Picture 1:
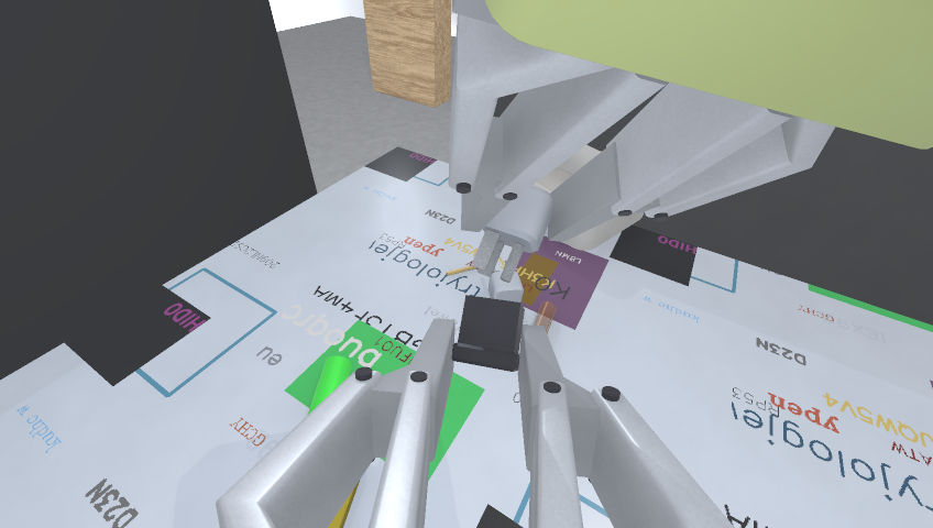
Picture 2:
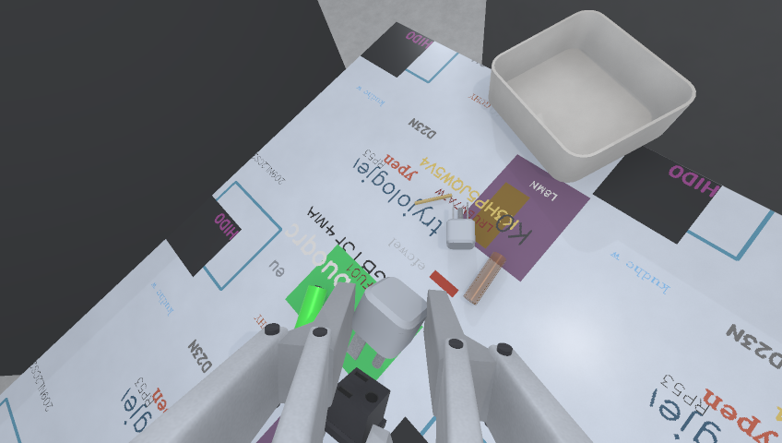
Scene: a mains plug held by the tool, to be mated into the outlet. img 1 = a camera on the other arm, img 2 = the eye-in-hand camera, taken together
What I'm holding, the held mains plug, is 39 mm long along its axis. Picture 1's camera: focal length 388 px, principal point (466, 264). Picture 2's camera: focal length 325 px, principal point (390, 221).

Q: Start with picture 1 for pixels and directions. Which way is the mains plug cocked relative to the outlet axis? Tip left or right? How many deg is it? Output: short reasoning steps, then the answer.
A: Tip at (491, 276)
30 mm back along its center line: (518, 212)
If it were straight, that would be at (502, 209)
The difference has a component of 16.1 px right
At about 2.3 px/mm, that's 16.1 / 2.3 = 7.0 mm
Its back end leans asin(7.0 / 30) = 13° that way, so its tip points left
Answer: 13° left
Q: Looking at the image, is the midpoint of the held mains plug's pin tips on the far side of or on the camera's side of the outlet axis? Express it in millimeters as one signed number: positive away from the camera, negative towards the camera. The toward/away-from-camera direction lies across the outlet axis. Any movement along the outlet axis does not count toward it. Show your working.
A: Picture 1: tip at (491, 276), outlet at (496, 302)
Picture 2: tip at (367, 356), outlet at (361, 389)
Let g be the gap along the axis, d the offset away from picture 1's camera, and s the offset to the right in picture 1
s ≈ -3.5 mm
In picture 1 it looks 10.7 mm out along the axis: 0.99 g - 0.13 d = 10.7
In picture 2 it looks 14.4 mm out along the axis: 0.7 g + 0.68 d - 0.2 s = 14.4
Solving: g = 11.9 mm, d = 7.9 mm
Answer: +7.9
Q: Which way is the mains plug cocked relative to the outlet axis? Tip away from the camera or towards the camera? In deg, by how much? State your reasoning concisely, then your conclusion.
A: Tip at (491, 276)
30 mm back along its center line: (518, 212)
If it were straight, that would be at (502, 209)
The difference has a component of 1.4 px towards the camera
At about 0.83 px/mm, that's 1.4 / 0.83 = 1.7 mm
Its back end leans asin(1.7 / 30) = 3° that way, so its tip points away from the camera
Answer: 3° away
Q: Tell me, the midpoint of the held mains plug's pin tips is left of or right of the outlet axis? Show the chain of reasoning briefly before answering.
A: Tip at (491, 276), outlet at (496, 302)
Gap along the axis ≈ 11.9 mm
Pushed straight in, it lands at (487, 303)
Its miss has a component of 8.7 px left
Scale that way ≈ 2.47 px/mm
Offset = 8.7 / 2.47 = 3.5 mm
Answer: Left
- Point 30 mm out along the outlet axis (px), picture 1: (507, 231)
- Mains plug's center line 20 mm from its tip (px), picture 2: (383, 327)
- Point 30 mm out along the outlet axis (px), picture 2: (374, 337)
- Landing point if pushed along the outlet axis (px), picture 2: (362, 375)
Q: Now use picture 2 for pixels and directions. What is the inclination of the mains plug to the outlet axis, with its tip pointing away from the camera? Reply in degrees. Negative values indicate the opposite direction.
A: +7
